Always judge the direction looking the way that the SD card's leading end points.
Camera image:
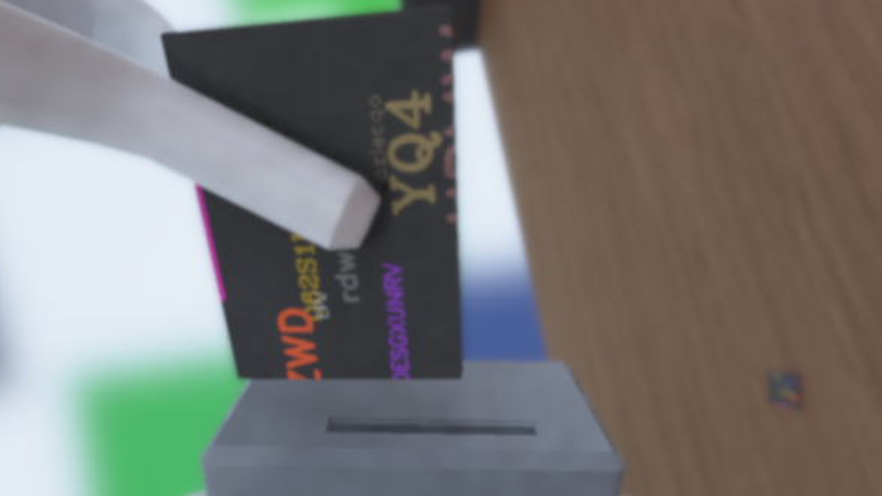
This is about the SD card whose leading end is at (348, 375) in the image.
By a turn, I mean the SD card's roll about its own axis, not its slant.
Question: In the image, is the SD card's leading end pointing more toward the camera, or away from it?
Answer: away

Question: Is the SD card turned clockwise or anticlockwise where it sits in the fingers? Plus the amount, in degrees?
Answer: clockwise, 2°

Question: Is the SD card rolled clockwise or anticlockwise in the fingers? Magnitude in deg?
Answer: clockwise, 2°
